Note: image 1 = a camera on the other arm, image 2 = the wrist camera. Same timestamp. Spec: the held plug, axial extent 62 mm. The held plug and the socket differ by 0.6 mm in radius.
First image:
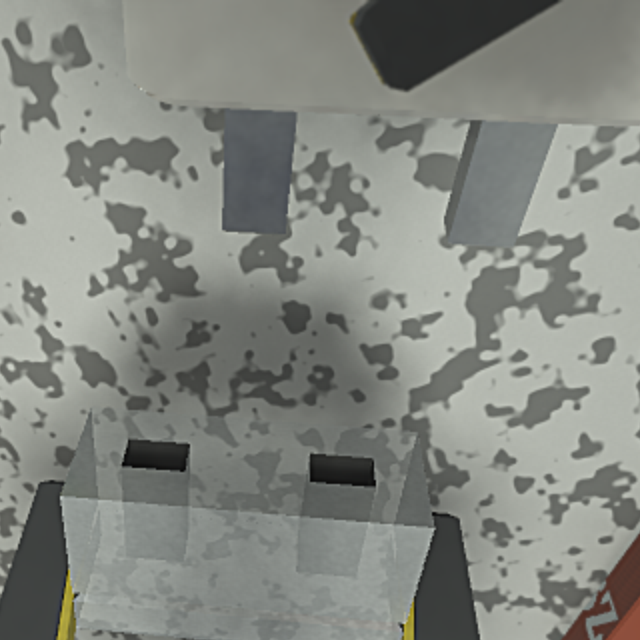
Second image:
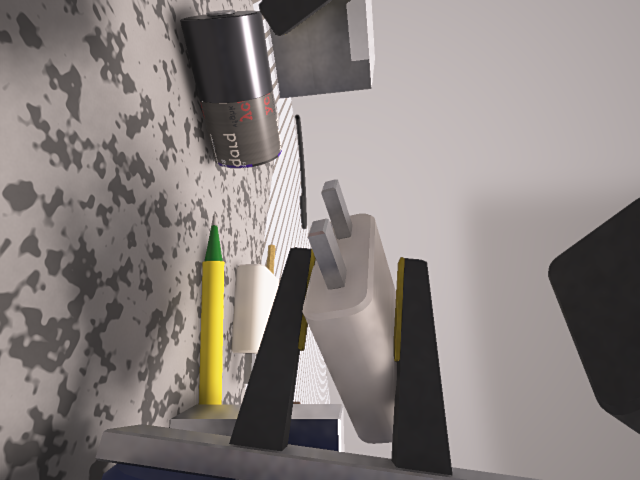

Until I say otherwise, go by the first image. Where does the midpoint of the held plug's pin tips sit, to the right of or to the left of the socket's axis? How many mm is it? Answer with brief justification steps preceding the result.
Leading end at [364, 230], socket at [248, 462]
Gap along the axis ≈ 27.1 mm
Pushed straight in, it lands at [329, 442]
Its miss has a component of 78.0 px right
Scale that way ≈ 8.37 px/mm
Offset = 78.0 / 8.37 = 9.3 mm
=> 9.3 mm right
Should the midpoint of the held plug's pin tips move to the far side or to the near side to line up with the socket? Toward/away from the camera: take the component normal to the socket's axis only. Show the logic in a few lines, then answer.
The first image: leading end at [364, 230], socket at [248, 462]
The second image: leading end at [323, 203], socket at [335, 74]
Let g be the gap along the axis, d the offset away from the first image's camera, and s the offset to the right in the first image
s ≈ 9.3 mm
In the first image it looks 24.0 mm out along the axis: 0.76 g + 0.64 d - 0.04 s = 24.0
In the second image it looks -6.1 mm across the axis (right is positive): -1.0 d - 0.05 s = -6.1
Solving: g = 27.3 mm, d = 5.6 mm
=> Near side
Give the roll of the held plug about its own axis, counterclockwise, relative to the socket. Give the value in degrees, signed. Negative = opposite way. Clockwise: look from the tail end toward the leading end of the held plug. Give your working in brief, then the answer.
Across its leading end, its midline runs from [223, 222] to [509, 239]
Matched to the socket, that would run from [223, 222] to [509, 239]
So it's rolled about 0°
=> 0
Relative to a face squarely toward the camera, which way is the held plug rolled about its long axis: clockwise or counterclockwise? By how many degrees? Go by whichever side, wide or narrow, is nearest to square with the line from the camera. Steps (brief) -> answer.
Across its leading end, its midline runs from [223, 222] to [509, 239]
Square to the camera, that would run from [226, 212] to [510, 250]
So it's rolled about 8° counterclockwise
=> 8° counterclockwise
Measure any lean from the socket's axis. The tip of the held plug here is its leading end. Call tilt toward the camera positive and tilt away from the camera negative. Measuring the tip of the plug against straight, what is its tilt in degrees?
-10°
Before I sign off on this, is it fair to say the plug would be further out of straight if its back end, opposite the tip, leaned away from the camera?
No
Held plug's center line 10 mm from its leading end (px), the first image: [382, 135]
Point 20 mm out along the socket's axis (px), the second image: [344, 159]
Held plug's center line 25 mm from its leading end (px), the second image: [352, 283]
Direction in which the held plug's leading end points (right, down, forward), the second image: [-0.30, -0.84, -0.46]
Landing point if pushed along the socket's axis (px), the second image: [307, 85]
